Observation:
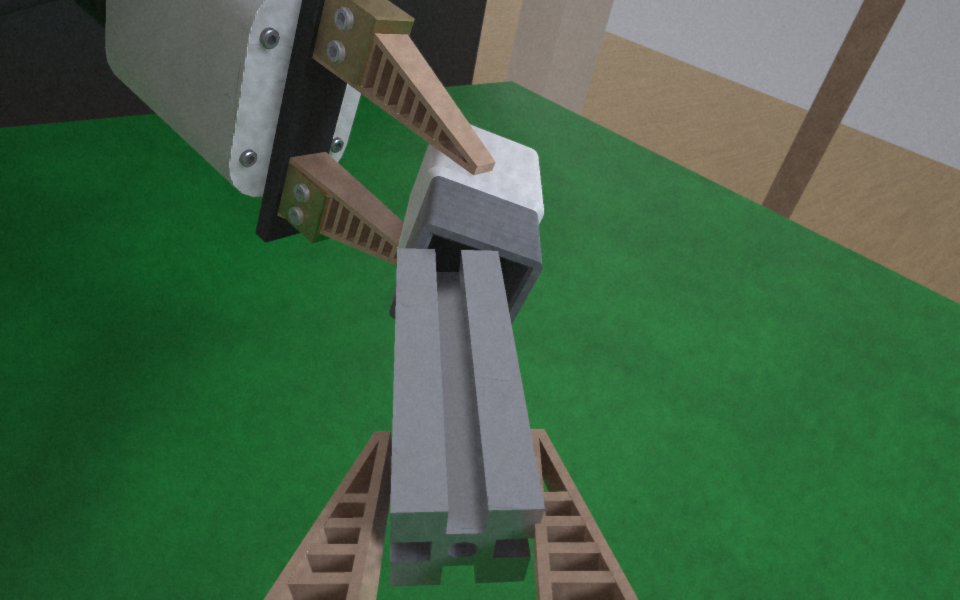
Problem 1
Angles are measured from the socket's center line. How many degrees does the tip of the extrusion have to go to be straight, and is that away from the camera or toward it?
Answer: 2°, away from the camera
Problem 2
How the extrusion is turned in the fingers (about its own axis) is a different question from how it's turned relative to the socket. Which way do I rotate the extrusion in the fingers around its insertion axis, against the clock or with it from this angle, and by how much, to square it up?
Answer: Against the clock, 7°
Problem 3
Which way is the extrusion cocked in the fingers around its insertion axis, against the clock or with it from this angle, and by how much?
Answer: With the clock, 7°
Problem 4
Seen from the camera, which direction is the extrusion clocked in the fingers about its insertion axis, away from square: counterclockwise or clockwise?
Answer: clockwise
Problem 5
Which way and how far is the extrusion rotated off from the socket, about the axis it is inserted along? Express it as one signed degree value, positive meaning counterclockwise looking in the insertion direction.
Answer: +16°
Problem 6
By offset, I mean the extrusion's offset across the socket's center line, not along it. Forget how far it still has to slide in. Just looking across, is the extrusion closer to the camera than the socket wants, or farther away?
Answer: closer
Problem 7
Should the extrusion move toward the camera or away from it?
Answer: away
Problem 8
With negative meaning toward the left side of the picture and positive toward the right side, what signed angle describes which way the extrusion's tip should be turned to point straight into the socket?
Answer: +7°
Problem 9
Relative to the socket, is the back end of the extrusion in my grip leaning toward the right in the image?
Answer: Yes
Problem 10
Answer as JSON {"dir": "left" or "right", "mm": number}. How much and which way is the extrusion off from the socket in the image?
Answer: {"dir": "left", "mm": 4}
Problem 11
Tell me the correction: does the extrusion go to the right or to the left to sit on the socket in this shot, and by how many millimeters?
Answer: To the right, 4 millimeters
